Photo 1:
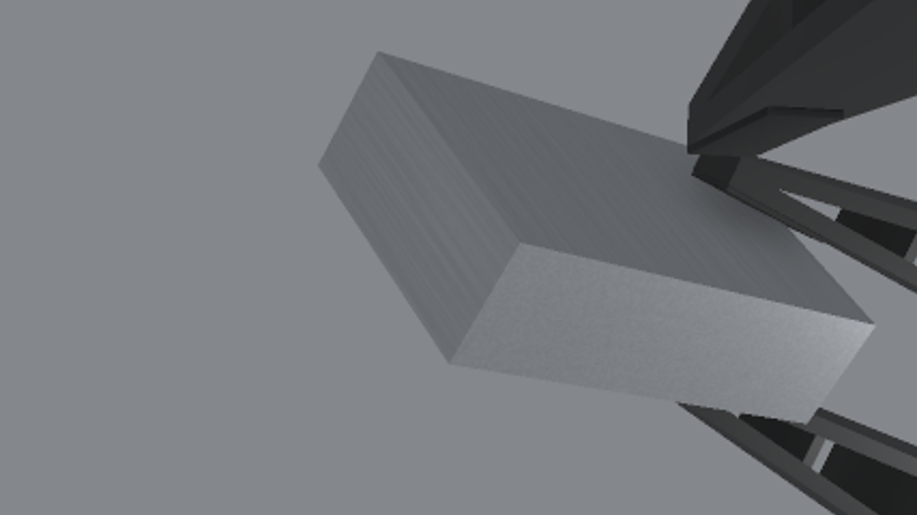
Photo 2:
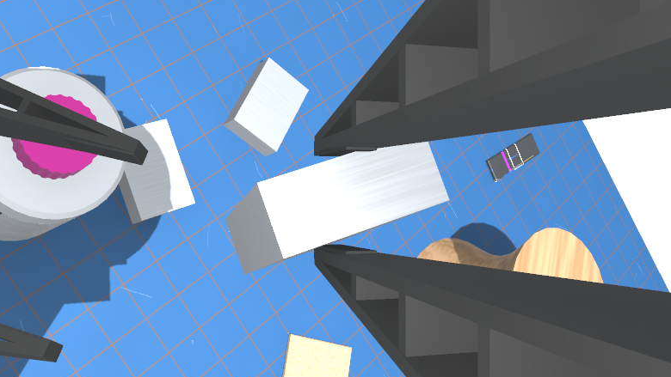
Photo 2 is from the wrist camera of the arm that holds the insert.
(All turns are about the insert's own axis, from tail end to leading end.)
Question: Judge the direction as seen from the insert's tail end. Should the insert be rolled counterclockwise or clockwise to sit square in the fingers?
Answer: clockwise
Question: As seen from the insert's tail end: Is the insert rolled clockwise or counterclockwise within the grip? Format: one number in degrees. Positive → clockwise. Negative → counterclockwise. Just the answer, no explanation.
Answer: -18
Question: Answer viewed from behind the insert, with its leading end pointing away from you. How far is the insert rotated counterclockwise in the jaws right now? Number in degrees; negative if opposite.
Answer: 18
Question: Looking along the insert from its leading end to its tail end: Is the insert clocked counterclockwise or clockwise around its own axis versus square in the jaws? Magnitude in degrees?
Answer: clockwise, 18°
